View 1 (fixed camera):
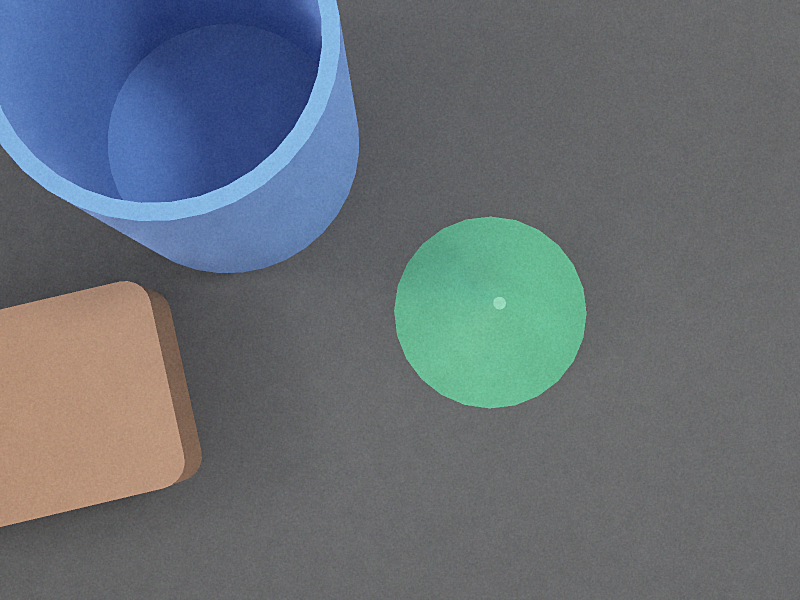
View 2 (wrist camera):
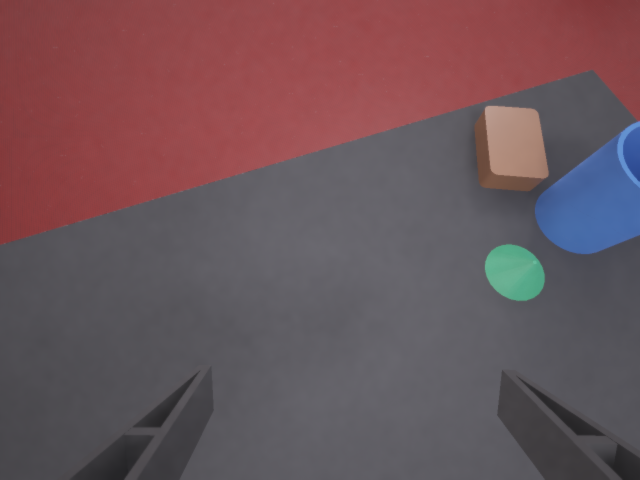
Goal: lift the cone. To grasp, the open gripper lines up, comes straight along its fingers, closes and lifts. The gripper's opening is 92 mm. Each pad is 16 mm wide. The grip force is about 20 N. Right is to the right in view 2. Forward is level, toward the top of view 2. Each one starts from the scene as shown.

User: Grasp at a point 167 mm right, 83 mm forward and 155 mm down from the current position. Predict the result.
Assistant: It slips out of the fingers as they lift.

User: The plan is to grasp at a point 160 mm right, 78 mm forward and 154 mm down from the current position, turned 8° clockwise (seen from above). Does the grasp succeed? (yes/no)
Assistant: no
